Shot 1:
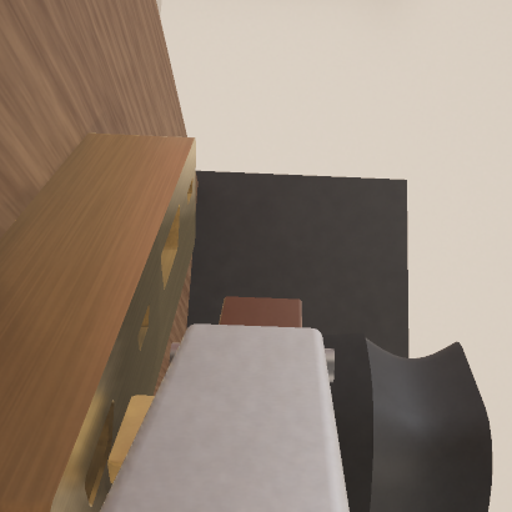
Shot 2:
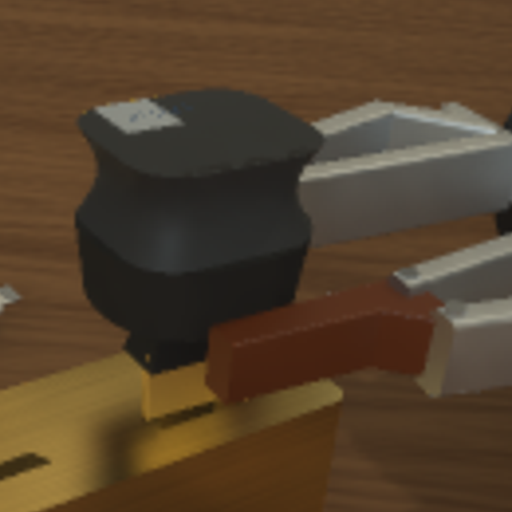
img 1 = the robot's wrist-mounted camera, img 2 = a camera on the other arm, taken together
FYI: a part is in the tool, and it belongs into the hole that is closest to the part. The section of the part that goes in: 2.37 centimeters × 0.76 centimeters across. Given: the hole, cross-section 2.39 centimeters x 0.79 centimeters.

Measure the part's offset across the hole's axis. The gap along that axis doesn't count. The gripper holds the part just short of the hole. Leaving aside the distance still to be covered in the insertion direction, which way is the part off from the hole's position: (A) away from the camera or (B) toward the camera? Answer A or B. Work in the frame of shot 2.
B
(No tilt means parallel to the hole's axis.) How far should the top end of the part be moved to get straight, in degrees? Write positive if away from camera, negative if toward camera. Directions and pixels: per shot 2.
-2°
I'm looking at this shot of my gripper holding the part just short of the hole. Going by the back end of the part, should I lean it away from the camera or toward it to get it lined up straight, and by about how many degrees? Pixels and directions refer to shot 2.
Toward the camera, 2°
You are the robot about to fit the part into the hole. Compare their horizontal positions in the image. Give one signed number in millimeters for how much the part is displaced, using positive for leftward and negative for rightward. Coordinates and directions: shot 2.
+3.4 mm
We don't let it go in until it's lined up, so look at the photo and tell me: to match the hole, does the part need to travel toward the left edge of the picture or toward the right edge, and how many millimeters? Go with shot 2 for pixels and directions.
Toward the right edge, 3.4 mm
